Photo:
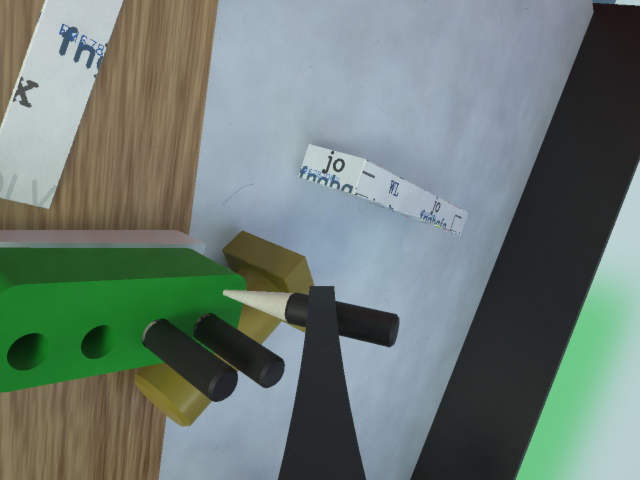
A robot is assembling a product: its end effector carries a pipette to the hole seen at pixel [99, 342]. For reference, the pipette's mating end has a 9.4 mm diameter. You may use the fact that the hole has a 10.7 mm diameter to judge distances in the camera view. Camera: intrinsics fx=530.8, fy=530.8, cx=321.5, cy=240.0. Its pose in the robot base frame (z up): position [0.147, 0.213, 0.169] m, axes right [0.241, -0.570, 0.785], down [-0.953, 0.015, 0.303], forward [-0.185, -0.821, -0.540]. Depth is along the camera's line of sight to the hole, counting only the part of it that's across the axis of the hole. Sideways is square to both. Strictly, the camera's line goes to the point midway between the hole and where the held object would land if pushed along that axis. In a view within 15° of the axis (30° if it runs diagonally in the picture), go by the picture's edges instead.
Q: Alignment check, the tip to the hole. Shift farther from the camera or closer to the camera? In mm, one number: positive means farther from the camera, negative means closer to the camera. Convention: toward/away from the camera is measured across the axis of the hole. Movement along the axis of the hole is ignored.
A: -25.5
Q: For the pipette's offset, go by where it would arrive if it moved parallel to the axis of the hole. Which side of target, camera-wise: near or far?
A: Far.
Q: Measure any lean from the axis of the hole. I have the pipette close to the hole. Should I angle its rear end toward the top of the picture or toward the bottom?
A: Bottom
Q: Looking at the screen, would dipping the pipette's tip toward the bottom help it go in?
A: No
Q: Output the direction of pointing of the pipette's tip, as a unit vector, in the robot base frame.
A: [-0.12, 0.29, -0.95]
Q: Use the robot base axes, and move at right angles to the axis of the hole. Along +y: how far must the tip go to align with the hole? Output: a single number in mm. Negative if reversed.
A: 40.0
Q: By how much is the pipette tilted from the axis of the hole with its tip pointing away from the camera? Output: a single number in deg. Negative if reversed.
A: -15
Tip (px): (224, 292)
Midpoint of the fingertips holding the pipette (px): (321, 313)
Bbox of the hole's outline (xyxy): [81, 325, 116, 359]
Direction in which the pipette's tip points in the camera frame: [-0.94, -0.17, 0.30]
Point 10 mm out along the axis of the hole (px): (116, 357)
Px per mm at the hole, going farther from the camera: 2.8
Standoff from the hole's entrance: 3.3 mm
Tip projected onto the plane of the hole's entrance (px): (218, 288)
